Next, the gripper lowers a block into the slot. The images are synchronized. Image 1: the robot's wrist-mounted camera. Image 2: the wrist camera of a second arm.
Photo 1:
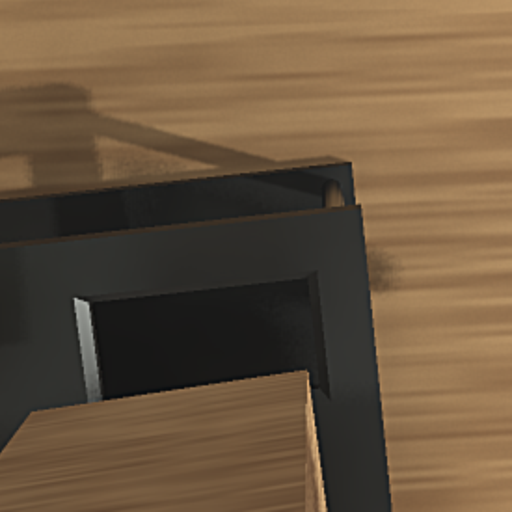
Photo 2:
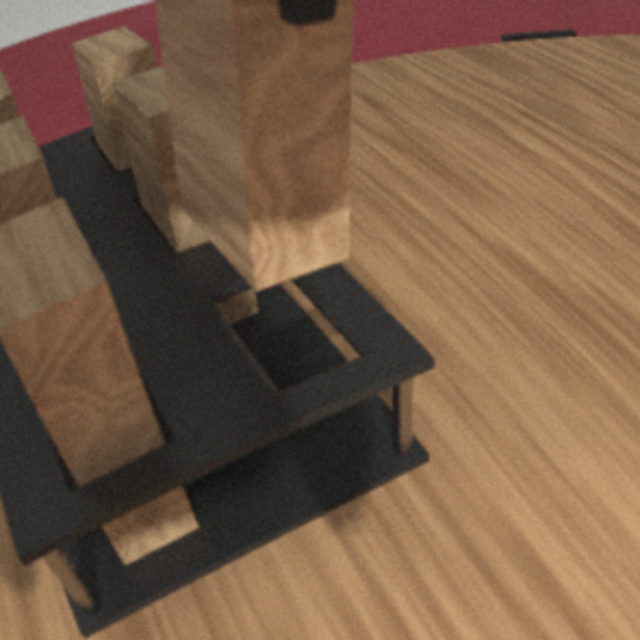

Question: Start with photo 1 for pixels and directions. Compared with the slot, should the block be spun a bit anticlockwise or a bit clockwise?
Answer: clockwise

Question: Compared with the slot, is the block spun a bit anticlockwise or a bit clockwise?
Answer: anticlockwise

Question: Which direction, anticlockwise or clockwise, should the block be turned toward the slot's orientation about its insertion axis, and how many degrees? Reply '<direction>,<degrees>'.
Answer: clockwise,2

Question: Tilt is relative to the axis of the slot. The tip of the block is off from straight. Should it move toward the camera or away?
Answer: toward

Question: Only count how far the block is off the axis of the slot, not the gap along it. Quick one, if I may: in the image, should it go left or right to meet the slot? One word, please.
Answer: left

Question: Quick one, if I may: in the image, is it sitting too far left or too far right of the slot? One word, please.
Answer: right

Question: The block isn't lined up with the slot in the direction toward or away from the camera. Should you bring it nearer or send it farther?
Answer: Nearer
